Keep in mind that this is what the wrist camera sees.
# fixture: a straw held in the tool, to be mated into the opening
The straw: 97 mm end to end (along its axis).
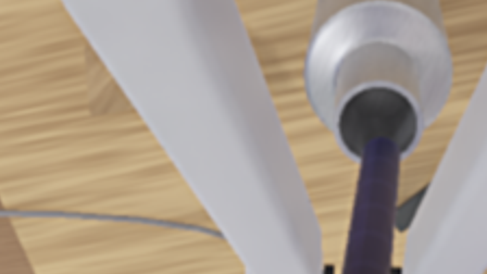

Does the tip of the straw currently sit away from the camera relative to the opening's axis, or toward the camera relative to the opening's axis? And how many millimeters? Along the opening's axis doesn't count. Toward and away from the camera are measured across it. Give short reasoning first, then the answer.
Tip at x=381, y=155, opening at x=377, y=125
Gap along the axis ≈ 4.8 mm
Pushed straight in, it lands at x=381, y=147
Its miss has a component of 22.7 px away from the camera
Scale that way ≈ 3.82 px/mm
Offset = 22.7 / 3.82 = 5.9 mm
Answer: Away, 5.9 mm
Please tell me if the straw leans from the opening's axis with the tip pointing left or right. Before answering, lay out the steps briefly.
Tip at x=381, y=155
50 mm back along its center line: x=368, y=257
If it were straight, that would be at x=382, y=258
The difference has a component of 14.1 px left
At about 5.06 px/mm, that's 14.1 / 5.06 = 2.8 mm
Its rear end leans asin(2.8 / 50) = 3° that way, so its tip points right
Answer: Right
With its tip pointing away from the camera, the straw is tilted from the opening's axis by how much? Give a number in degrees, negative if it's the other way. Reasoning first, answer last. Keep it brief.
If it were straight, the straw would be seen about 24° from end-on
It's seen about 24° from end-on
Its rear end leans 24 - 24 = 0°
Answer: 0
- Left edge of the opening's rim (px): x=338, y=126
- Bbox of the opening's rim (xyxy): [338, 86, 417, 162]
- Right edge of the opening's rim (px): x=417, y=124
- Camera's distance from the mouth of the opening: 22.5 cm
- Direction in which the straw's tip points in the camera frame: [0.11, -0.55, 0.83]
